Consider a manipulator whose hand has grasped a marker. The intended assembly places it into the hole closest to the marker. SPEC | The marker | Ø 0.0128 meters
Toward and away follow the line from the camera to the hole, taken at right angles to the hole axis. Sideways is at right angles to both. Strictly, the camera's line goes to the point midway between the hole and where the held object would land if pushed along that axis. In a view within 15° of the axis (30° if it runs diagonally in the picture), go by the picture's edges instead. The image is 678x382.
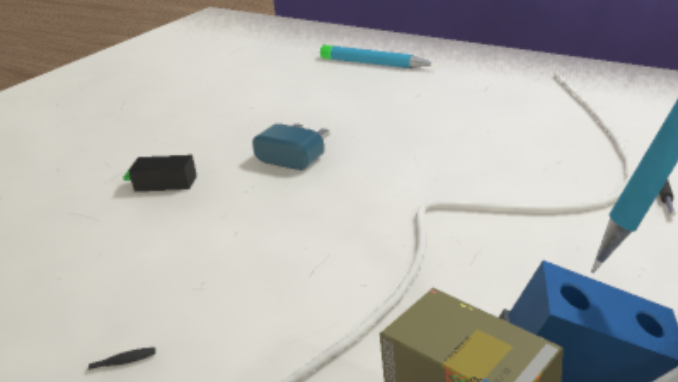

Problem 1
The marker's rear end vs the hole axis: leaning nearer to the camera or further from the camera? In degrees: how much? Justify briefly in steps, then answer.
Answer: Leading end at (592, 272)
50 mm back along its center line: (653, 170)
If it were straight, that would be at (655, 178)
The difference has a component of 6.2 px further from the camera
At about 0.87 px/mm, that's 6.2 / 0.87 = 7.1 mm
Its rear end leans asin(7.1 / 50) = 8° that way, so its leading end points nearer to the camera
Final answer: Further, 8 degrees
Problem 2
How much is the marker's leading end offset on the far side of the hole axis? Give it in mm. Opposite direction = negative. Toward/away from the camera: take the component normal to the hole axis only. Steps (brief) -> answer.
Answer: Leading end at (592, 272), hole at (576, 295)
Gap along the axis ≈ 9.3 mm
Pushed straight in, it lands at (581, 288)
Its miss has a component of 8.8 px further from the camera
Scale that way ≈ 1.27 px/mm
Offset = 8.8 / 1.27 = 6.9 mm
Final answer: 6.9
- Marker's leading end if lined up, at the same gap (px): (587, 279)
